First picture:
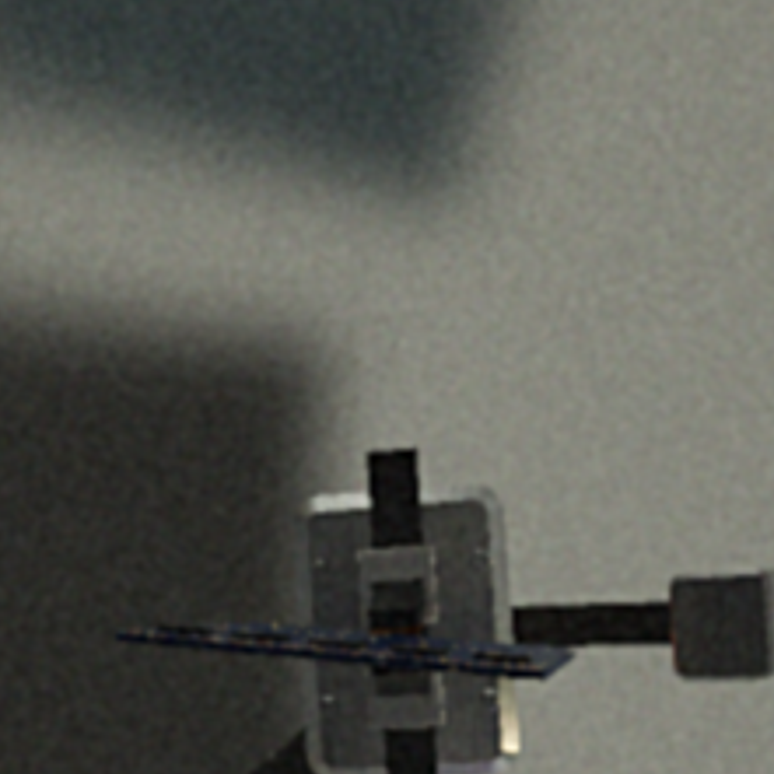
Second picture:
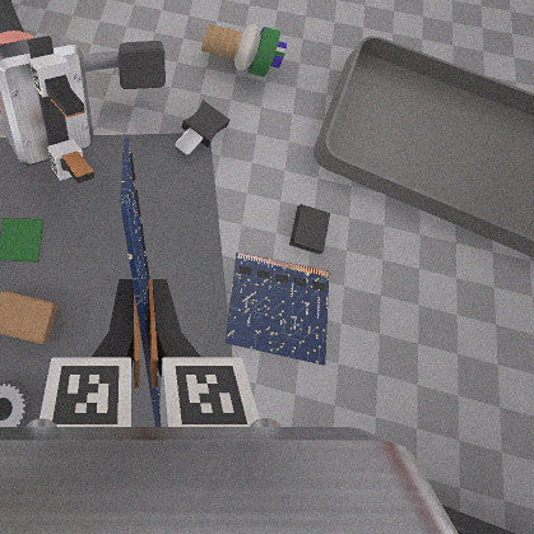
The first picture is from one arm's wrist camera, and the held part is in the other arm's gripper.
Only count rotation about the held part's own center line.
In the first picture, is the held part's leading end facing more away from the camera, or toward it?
toward
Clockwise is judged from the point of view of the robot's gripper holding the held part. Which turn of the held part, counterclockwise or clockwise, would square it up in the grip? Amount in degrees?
clockwise, 8°
